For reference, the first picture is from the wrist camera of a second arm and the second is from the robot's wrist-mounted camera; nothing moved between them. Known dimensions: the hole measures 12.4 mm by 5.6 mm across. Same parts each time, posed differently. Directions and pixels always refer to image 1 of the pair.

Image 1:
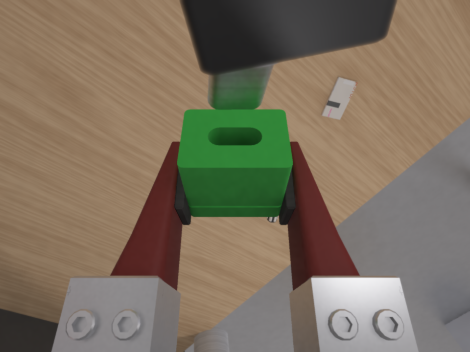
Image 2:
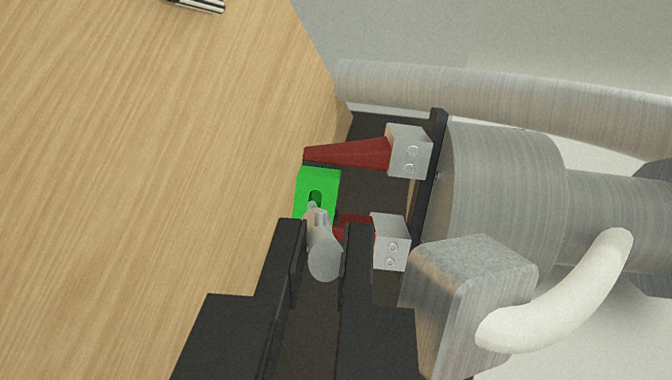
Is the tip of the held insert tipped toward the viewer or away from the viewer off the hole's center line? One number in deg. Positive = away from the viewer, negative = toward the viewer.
12
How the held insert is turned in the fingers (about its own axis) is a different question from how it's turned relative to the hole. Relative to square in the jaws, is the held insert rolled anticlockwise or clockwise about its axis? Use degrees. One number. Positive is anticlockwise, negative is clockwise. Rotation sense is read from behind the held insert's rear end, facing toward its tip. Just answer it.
1
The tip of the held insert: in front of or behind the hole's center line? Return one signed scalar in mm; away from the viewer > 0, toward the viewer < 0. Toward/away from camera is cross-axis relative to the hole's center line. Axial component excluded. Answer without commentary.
0.0
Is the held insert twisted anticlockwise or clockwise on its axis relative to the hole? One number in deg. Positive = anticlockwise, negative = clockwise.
6

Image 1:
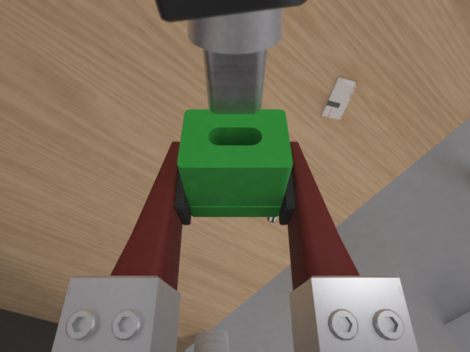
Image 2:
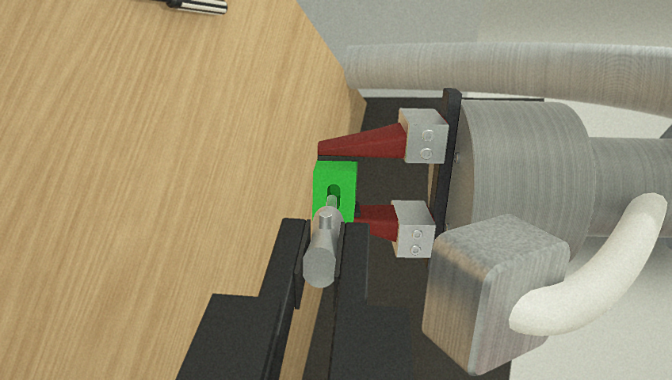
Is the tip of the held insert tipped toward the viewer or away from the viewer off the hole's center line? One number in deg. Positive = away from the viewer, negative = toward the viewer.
0
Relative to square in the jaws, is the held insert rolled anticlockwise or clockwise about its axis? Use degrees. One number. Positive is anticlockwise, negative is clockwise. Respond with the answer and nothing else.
0
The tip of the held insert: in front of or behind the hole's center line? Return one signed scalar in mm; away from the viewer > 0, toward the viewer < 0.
0.0
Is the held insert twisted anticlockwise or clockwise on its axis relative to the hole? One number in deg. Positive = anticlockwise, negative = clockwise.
0

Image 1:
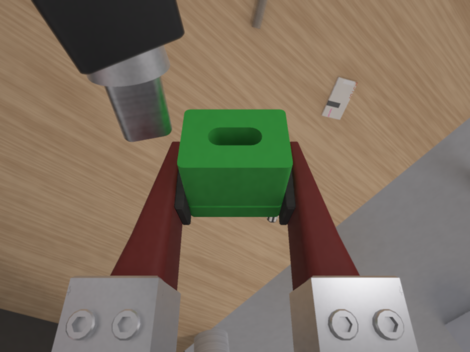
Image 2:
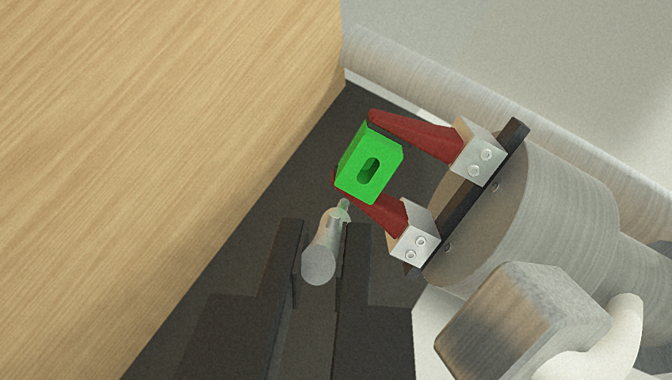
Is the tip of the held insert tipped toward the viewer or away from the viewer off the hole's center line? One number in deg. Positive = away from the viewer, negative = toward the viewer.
-7
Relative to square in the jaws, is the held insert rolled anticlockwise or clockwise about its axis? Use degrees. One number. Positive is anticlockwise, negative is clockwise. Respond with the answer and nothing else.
-11
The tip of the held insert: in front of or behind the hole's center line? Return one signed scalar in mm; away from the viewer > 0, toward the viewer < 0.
4.5
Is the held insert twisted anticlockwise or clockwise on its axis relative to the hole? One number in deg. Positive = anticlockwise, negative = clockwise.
16

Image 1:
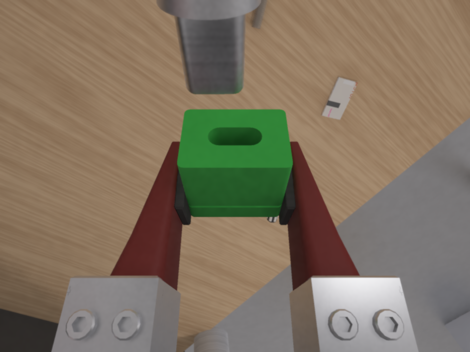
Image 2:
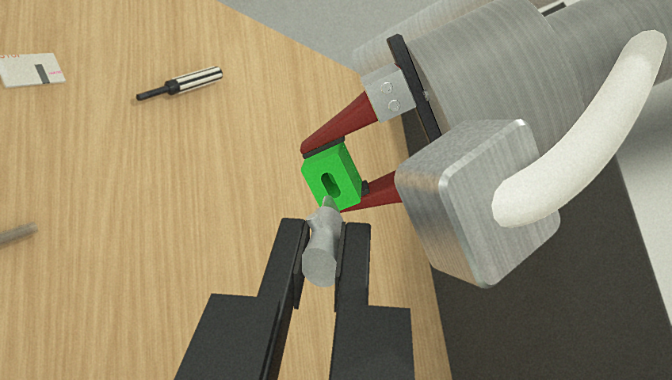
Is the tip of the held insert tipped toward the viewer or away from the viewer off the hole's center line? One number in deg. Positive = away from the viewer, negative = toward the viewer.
0
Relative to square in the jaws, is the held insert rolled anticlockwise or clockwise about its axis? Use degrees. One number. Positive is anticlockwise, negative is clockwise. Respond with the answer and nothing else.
28
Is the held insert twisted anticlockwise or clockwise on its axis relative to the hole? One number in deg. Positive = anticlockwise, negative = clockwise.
1
